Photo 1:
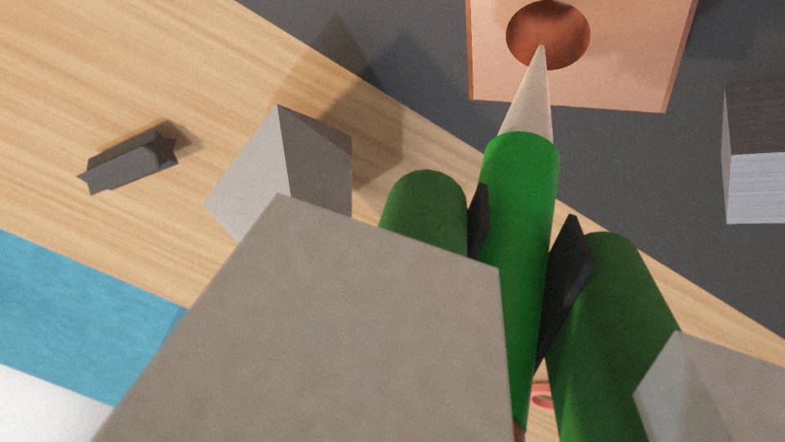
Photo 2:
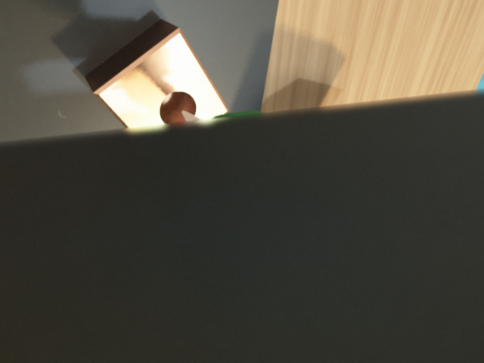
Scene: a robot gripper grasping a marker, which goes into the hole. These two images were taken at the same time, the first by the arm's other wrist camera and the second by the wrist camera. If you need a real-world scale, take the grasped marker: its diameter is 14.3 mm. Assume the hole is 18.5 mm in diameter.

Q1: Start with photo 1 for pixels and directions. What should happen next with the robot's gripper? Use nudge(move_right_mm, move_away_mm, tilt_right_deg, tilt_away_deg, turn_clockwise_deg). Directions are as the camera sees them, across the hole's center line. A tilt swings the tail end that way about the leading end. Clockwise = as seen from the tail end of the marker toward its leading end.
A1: nudge(0.9, -1.3, 0, 0, 0)
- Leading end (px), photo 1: (541, 47)
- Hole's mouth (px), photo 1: (547, 37)
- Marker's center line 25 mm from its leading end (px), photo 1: (527, 124)
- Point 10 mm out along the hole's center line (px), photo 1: (542, 65)
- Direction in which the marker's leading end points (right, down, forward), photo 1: [0.25, -0.78, 0.57]
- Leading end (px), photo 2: (183, 111)
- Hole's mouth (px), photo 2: (178, 110)
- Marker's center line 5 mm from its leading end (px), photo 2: (187, 115)
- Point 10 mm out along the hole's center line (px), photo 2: (186, 118)
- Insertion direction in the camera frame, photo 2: [-0.48, -0.49, 0.72]
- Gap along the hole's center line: 2 mm
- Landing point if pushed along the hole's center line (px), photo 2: (181, 110)
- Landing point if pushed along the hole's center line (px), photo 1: (542, 41)
